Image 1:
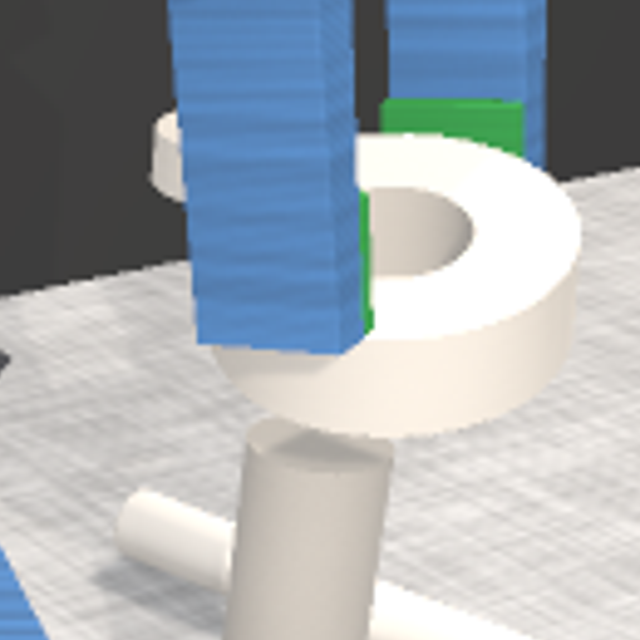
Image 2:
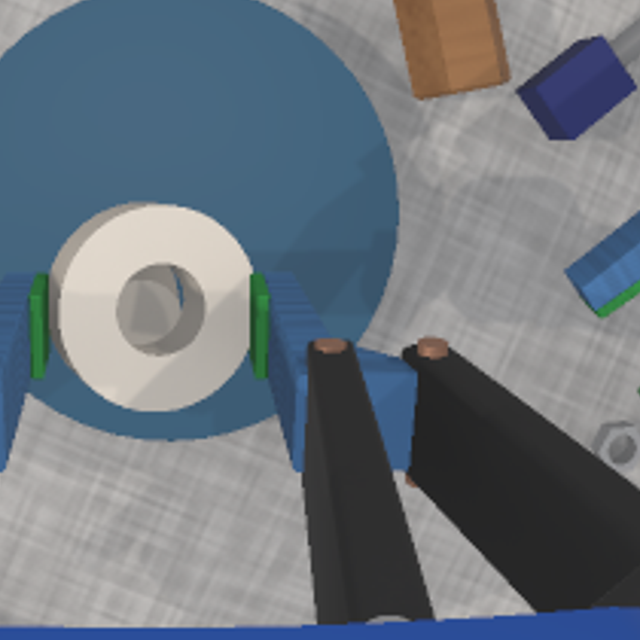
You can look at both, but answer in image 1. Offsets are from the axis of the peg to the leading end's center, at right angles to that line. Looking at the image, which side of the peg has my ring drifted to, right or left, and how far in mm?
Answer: Right, 6 mm
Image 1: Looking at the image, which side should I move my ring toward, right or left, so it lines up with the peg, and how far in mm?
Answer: Left, 6 mm
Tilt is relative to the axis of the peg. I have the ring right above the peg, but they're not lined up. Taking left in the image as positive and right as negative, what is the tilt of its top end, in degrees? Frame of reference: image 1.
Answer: 6°
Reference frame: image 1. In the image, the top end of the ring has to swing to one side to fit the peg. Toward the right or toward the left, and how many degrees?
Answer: Toward the right, 6°
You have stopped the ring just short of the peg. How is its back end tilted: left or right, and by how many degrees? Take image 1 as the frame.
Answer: Left, 6°
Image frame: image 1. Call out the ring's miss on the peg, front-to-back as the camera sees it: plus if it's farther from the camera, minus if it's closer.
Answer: -2 mm
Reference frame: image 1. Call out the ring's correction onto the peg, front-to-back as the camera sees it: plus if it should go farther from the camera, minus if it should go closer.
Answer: +2 mm
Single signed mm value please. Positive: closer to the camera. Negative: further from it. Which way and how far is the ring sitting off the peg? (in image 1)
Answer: 2
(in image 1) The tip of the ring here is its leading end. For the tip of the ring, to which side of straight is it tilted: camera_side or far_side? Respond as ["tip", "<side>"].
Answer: ["tip", "far_side"]
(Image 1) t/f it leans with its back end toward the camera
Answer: true
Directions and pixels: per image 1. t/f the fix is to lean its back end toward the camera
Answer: false
